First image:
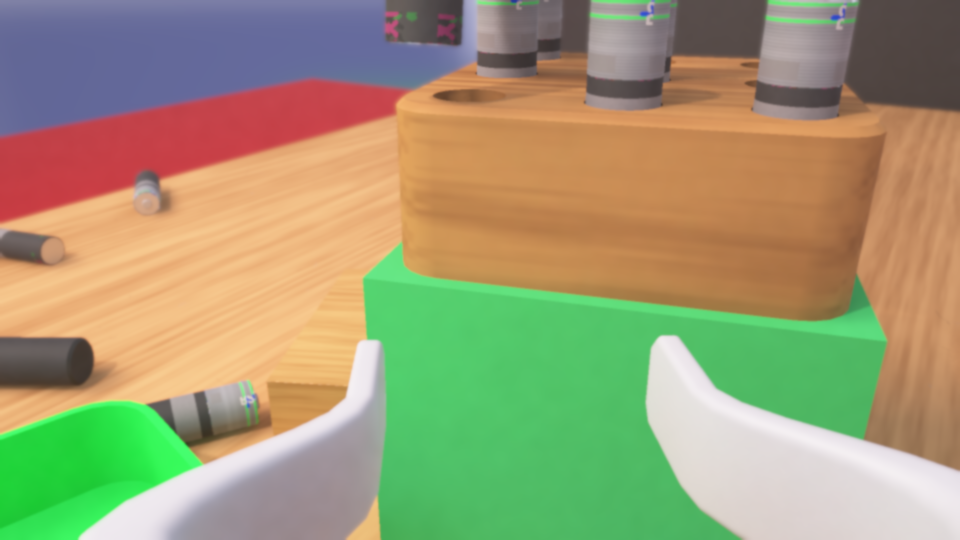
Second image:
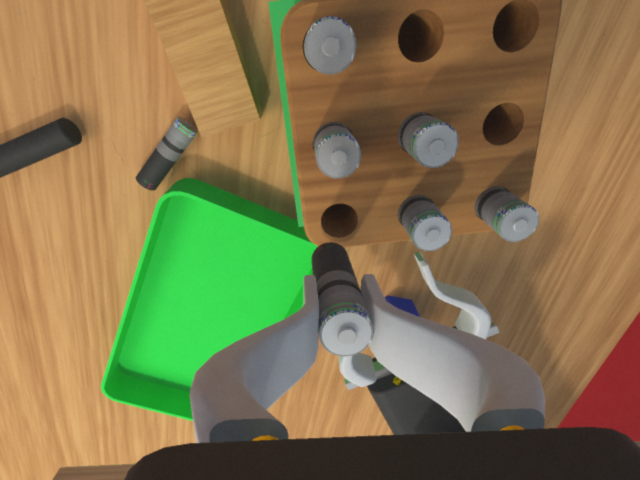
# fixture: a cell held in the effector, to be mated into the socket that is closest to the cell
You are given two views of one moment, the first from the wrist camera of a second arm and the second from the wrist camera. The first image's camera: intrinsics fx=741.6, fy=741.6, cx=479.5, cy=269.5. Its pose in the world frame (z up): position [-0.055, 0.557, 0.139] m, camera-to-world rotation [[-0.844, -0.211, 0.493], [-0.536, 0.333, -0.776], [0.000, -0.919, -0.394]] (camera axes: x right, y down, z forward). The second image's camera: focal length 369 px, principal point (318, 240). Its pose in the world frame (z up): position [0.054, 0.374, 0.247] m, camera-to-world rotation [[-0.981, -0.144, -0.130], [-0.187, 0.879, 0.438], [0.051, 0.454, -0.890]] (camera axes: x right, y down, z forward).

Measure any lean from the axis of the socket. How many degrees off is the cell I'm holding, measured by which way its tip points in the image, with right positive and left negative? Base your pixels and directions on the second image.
-2°
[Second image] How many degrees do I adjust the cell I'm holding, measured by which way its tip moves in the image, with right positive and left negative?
2°
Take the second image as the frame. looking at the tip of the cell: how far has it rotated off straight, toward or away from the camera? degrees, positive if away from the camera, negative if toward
+7°
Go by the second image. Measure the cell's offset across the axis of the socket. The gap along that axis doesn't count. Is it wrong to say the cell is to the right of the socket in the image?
Yes
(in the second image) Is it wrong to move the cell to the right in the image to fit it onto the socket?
No
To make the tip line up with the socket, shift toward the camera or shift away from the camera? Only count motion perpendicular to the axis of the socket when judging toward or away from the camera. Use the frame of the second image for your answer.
toward
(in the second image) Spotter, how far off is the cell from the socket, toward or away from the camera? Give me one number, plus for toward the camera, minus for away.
-10.1 mm
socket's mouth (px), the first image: (469, 95)
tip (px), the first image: (423, 44)
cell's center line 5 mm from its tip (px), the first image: (424, 16)
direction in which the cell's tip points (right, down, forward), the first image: [-0.05, 0.96, 0.29]
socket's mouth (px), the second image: (339, 221)
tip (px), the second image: (329, 259)
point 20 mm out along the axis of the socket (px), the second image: (345, 244)
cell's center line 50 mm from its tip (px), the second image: (346, 334)
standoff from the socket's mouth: 10.9 mm
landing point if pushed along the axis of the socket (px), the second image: (327, 246)
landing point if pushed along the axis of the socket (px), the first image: (425, 103)
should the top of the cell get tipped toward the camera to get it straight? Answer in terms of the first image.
yes
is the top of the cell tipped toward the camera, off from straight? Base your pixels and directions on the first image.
no
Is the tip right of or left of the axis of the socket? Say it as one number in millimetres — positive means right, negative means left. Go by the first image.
-8.7
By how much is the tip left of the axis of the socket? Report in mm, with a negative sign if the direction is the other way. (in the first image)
8.7
